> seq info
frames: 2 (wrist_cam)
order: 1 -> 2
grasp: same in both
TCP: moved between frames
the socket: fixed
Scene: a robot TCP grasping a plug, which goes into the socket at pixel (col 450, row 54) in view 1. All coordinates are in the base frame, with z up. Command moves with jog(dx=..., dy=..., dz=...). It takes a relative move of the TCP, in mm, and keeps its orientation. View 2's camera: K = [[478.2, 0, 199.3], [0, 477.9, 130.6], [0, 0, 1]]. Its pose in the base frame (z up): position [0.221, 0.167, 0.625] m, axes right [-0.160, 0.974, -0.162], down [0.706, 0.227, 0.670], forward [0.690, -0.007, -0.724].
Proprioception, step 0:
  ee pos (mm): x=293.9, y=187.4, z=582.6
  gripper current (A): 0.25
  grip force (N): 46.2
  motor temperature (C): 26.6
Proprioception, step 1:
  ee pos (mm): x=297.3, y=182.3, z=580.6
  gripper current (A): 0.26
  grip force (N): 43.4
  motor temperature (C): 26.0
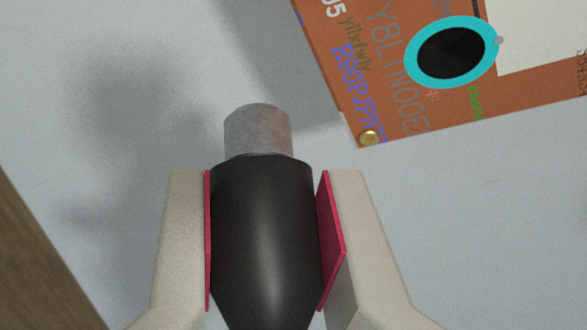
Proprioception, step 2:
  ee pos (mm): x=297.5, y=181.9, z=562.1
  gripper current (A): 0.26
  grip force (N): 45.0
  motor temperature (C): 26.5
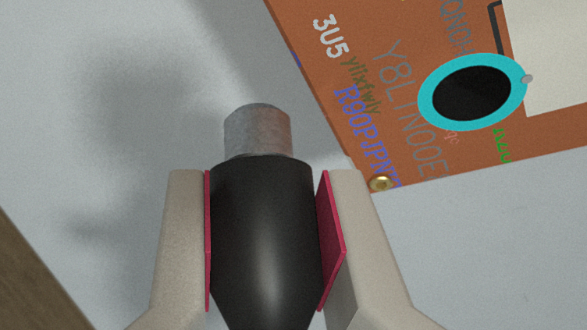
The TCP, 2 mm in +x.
jog(dx=2.0, dy=0.0, dz=0.0)
